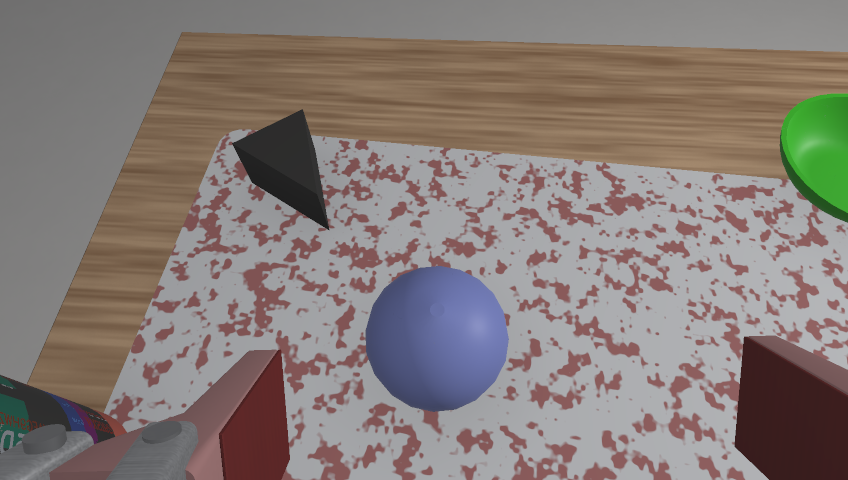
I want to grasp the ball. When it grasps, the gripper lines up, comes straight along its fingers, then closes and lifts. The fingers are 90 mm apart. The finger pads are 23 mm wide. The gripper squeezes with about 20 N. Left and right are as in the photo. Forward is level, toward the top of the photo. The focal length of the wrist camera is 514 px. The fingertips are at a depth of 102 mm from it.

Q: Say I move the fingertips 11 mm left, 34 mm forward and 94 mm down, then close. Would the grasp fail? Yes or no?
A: Yes

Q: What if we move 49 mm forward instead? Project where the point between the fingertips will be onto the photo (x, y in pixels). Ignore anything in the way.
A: (495, 195)

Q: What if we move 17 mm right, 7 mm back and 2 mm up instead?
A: (606, 436)

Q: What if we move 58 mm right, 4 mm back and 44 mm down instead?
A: (705, 450)

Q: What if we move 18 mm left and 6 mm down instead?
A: (421, 406)

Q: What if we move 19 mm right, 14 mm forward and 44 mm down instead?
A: (554, 383)

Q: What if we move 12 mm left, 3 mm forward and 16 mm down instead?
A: (450, 400)

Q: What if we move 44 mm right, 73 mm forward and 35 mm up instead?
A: (717, 2)
